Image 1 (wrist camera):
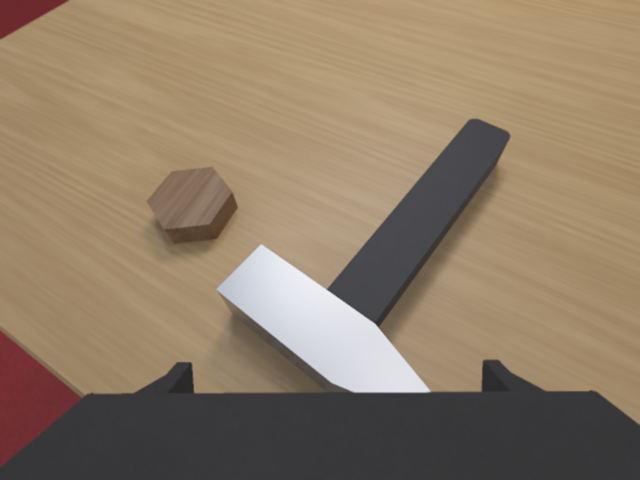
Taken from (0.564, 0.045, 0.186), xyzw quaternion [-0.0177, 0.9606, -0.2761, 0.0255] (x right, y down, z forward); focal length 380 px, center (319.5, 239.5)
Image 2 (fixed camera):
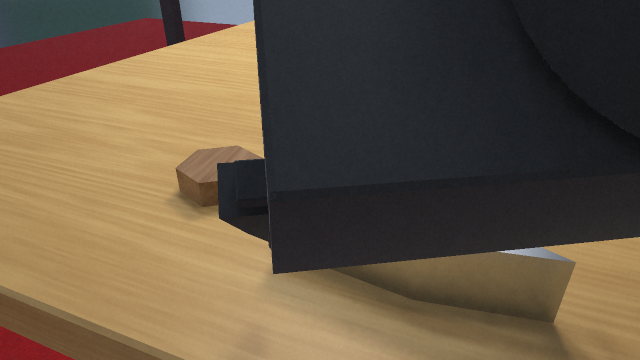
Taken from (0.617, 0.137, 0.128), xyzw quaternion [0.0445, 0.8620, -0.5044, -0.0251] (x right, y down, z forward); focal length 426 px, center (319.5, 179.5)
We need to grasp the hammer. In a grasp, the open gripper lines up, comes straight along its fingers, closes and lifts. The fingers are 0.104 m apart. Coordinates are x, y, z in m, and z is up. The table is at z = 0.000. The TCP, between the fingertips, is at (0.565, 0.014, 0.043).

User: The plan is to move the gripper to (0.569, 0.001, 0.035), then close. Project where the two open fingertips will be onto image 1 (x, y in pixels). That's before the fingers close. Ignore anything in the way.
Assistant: (197, 348) and (458, 346)

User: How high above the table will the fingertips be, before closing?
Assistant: 0.035 m

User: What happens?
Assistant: The fingers miss it, and close on air.
